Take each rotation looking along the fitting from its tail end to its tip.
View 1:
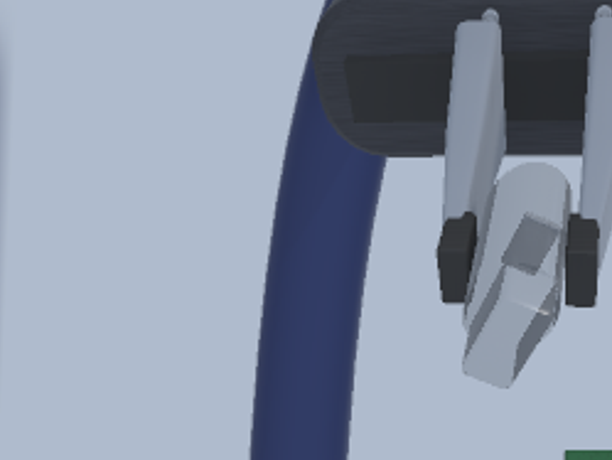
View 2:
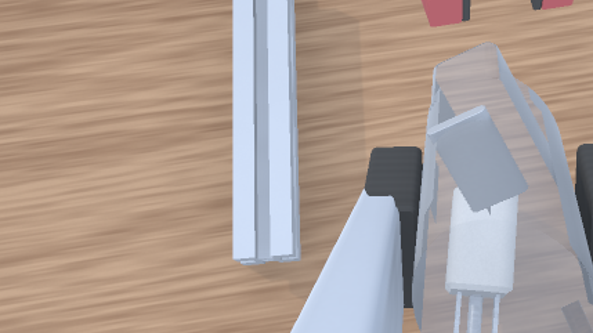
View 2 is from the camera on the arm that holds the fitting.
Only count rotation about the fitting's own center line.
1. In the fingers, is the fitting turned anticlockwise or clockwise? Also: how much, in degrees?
Anticlockwise, 26°
